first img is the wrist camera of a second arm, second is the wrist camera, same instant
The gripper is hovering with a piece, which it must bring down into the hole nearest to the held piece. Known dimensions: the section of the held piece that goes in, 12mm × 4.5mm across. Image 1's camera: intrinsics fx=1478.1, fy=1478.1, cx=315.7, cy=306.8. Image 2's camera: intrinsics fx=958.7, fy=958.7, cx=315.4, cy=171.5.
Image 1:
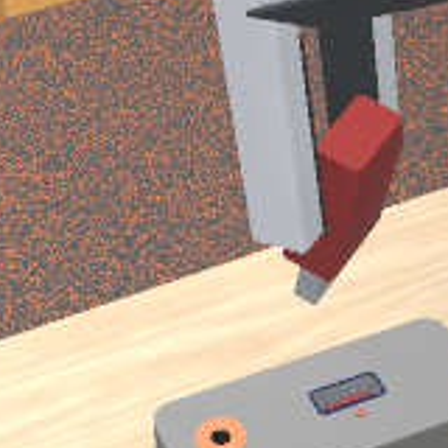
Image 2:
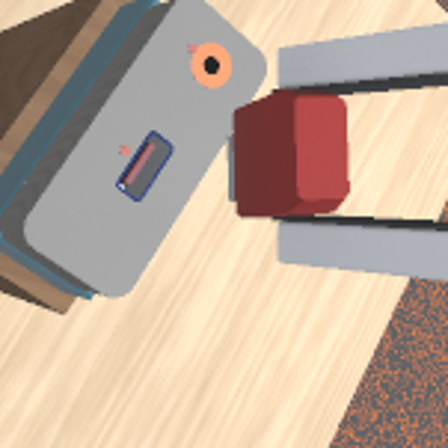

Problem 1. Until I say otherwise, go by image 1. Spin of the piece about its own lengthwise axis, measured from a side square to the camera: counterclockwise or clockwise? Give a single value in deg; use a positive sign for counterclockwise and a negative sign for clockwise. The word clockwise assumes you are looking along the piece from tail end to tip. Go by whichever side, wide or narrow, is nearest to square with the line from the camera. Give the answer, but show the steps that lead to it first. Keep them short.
Across its tip, its midline runs from (309, 272) to (331, 284)
Square to the camera, that would run from (308, 274) to (333, 281)
So it's rolled about 18° clockwise
So: -18
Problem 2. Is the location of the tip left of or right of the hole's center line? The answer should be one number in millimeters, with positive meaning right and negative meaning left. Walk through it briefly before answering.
Tip at (320, 278), hole at (347, 393)
Gap along the axis ≈ 26.2 mm
Pushed straight in, it lands at (317, 378)
Its miss has a component of 30.8 px left
Scale that way ≈ 5.31 px/mm
Offset = 30.8 / 5.31 = 5.8 mm
So: -5.8
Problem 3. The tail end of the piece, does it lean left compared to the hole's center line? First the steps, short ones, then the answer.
Tip at (320, 278)
30 mm back along its center line: (350, 167)
If it were straight, that would be at (325, 144)
The difference has a component of 25.9 px right
At about 6.2 px/mm, that's 25.9 / 6.2 = 4.2 mm
Its tail end leans asin(4.2 / 30) = 8° that way, so its tip points left
So: no
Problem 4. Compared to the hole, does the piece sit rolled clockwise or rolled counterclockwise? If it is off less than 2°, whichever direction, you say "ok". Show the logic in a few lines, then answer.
Across its tip, its midline runs from (309, 272) to (331, 284)
Matched to the hole, that would run from (315, 268) to (326, 288)
So it's rolled about 35° counterclockwise
So: counterclockwise
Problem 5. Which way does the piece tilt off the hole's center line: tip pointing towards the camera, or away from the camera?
away
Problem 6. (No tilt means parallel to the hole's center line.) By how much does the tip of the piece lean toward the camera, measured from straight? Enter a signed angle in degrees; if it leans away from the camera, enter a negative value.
-9°
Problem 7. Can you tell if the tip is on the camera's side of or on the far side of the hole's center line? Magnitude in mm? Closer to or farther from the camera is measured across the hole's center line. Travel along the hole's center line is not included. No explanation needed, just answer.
3.5 mm to the far side
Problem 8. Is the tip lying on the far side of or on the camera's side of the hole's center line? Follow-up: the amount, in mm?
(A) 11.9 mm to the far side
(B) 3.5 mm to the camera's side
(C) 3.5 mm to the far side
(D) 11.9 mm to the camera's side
C
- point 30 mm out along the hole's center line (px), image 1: (353, 277)
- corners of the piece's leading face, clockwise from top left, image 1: (326, 250), (348, 262), (314, 306), (292, 294)
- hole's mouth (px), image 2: (145, 166)
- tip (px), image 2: (239, 168)
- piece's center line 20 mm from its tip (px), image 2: (277, 158)
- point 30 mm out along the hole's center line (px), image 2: (216, 165)
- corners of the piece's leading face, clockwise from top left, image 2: (226, 135), (250, 135), (252, 201), (228, 201)
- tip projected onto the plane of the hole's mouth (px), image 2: (176, 168)
